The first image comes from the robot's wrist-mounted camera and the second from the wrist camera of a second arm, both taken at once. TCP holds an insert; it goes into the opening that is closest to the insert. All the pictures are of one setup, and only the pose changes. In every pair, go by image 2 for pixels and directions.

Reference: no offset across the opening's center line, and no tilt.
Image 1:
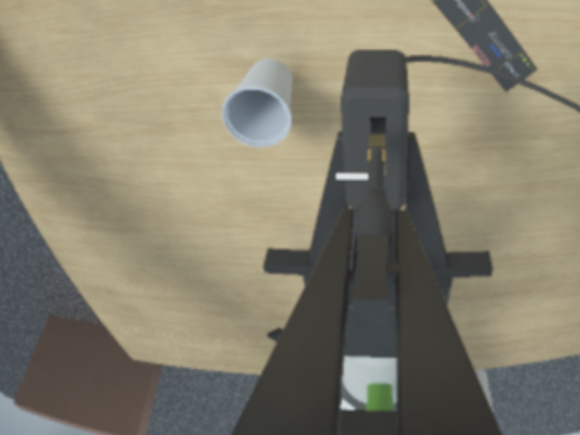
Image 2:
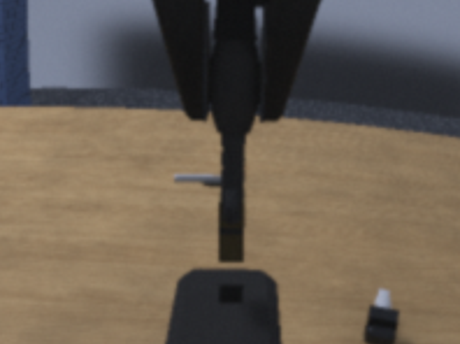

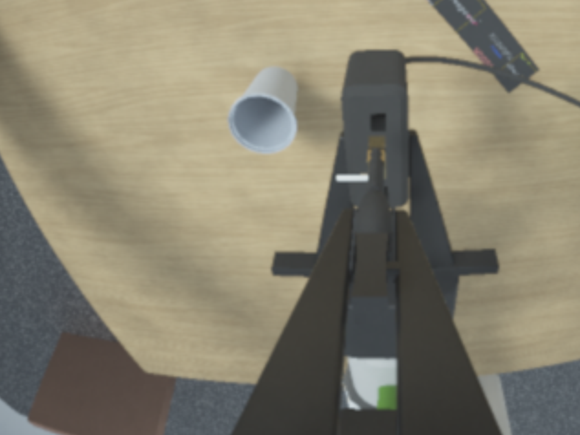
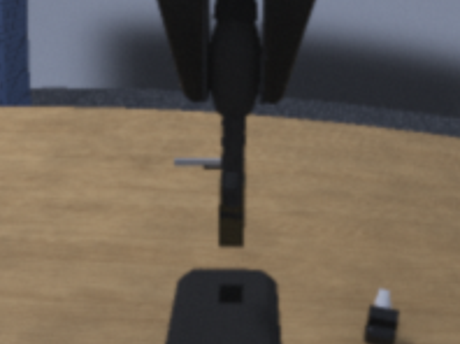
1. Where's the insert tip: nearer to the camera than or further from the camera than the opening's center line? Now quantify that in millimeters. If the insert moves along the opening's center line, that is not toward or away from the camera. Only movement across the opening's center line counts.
Nearer, 0.1 mm

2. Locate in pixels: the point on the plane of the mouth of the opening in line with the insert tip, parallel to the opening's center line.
(231, 294)

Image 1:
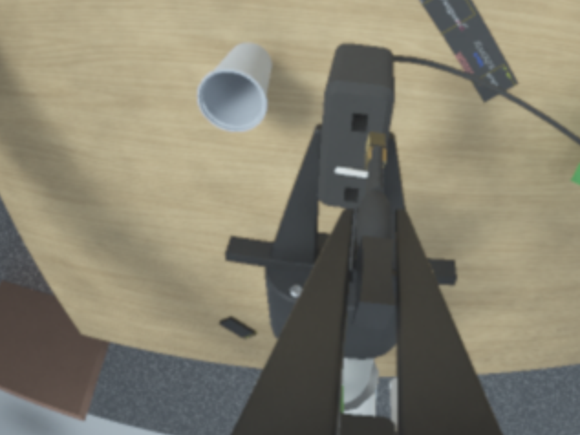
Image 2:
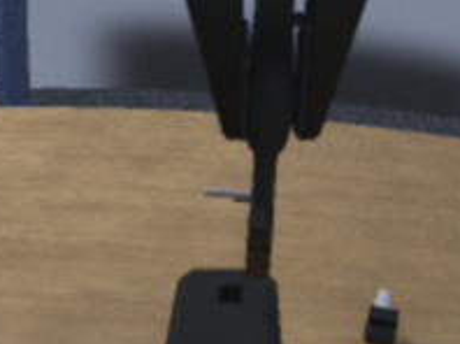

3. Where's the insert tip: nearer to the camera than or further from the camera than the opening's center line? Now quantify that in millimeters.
Nearer, 1.1 mm

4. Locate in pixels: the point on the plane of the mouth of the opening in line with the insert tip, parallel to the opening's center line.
(256, 297)
